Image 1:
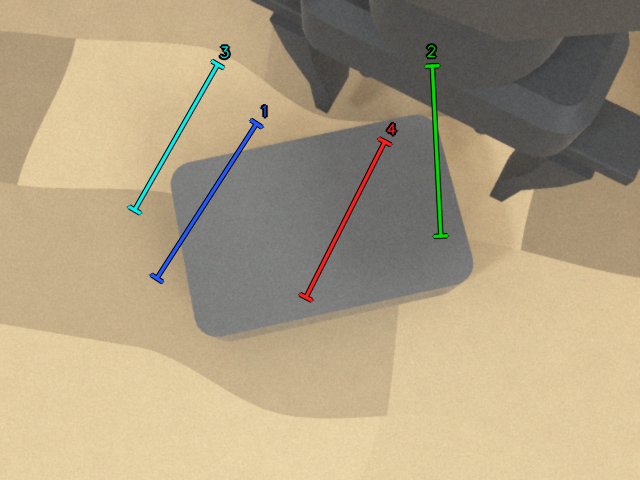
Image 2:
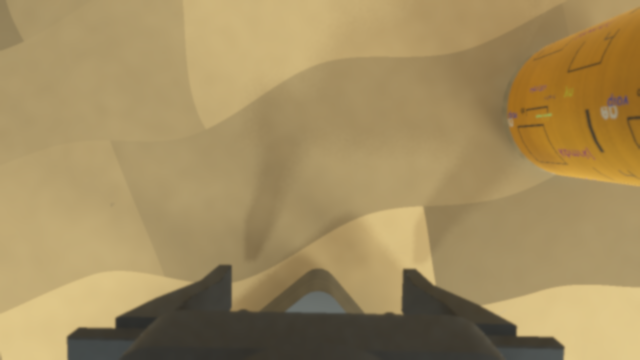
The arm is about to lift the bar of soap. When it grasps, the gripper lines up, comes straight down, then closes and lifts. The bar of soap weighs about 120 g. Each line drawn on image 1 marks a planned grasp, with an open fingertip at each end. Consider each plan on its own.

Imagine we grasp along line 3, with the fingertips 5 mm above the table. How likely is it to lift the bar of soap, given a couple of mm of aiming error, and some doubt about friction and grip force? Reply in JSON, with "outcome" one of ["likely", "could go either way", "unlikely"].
{"outcome": "unlikely"}

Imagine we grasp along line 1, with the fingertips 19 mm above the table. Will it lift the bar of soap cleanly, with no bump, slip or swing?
No
